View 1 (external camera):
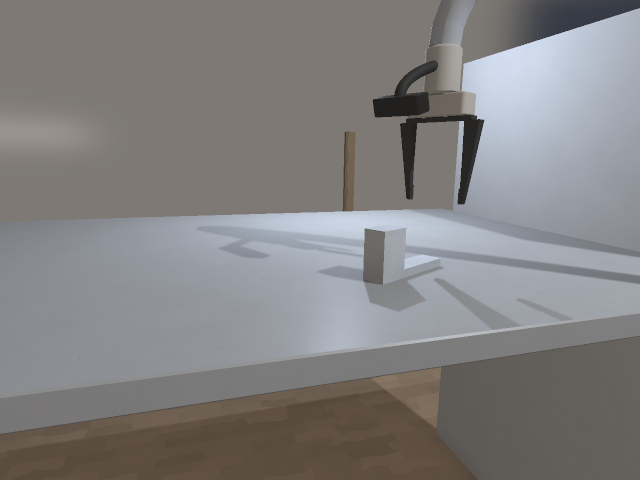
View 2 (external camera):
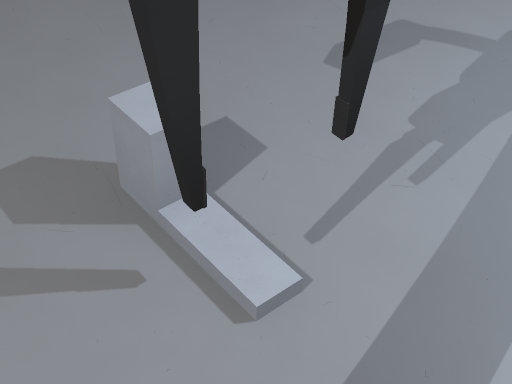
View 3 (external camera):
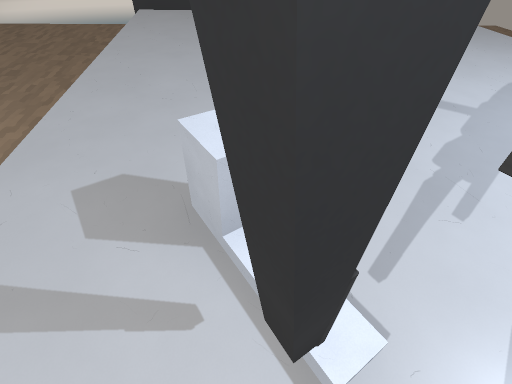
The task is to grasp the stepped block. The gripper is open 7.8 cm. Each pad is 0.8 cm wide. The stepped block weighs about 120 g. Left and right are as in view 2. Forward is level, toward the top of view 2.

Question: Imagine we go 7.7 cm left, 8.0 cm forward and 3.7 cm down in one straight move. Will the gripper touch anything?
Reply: No
